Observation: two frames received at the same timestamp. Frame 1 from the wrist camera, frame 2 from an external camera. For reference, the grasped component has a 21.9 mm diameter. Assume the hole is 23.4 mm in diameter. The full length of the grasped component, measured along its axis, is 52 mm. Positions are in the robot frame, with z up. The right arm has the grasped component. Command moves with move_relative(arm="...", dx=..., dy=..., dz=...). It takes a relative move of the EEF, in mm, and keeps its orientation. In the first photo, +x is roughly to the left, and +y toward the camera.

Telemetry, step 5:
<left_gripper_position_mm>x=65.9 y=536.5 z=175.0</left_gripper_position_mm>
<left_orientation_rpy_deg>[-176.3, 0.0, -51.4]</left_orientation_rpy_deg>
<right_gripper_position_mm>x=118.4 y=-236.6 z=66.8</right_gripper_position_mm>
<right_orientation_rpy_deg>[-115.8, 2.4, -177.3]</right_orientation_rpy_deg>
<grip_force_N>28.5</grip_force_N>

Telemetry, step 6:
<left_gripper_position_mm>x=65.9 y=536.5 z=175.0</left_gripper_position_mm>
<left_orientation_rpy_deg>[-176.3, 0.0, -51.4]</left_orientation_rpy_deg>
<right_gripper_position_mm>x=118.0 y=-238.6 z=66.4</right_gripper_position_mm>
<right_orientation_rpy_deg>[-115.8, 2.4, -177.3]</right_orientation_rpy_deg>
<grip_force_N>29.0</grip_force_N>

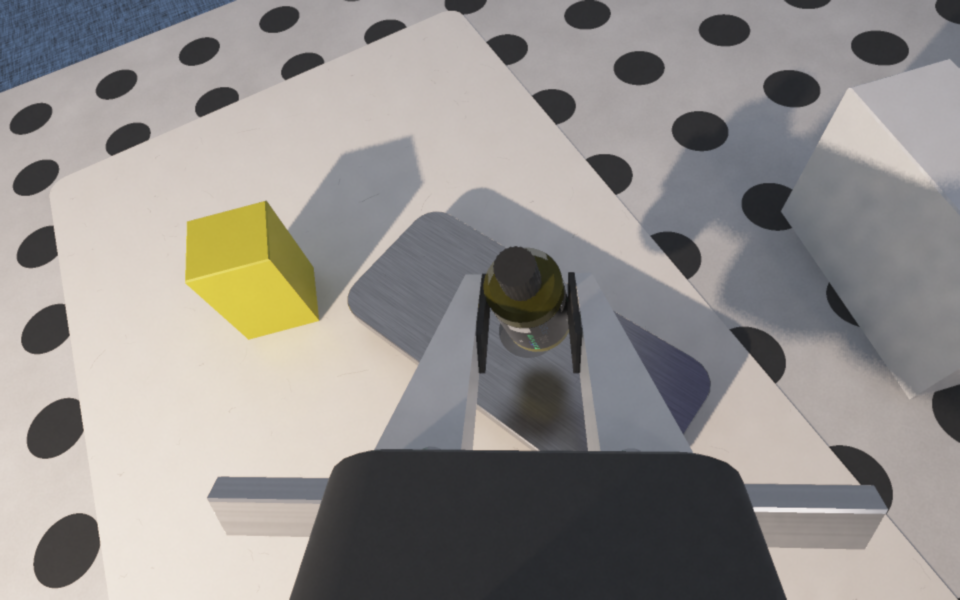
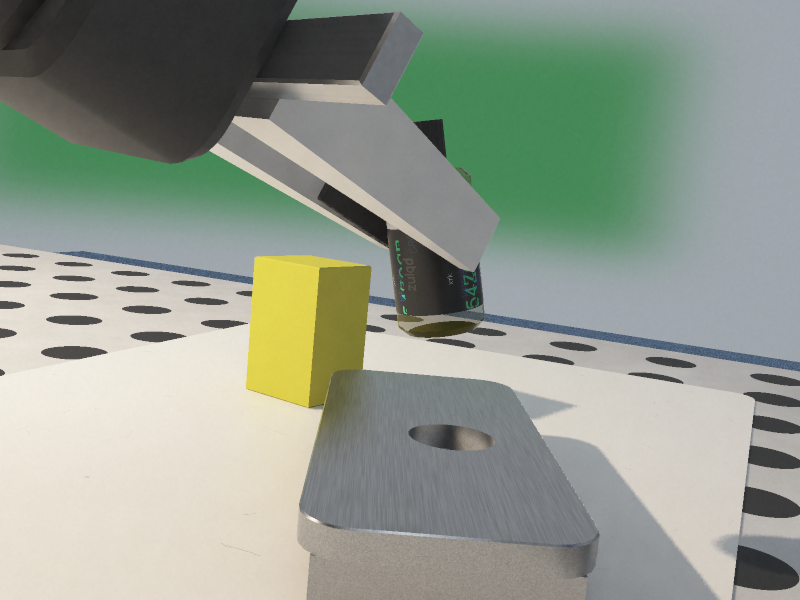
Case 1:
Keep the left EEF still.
move_relative(arm="left", dx=0.0, dy=0.0, dz=0.0)
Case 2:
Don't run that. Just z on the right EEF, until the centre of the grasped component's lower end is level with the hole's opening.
move_relative(arm="right", dx=0.0, dy=0.0, dz=-30.9)
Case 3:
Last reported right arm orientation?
[-115.8, 2.4, -177.3]
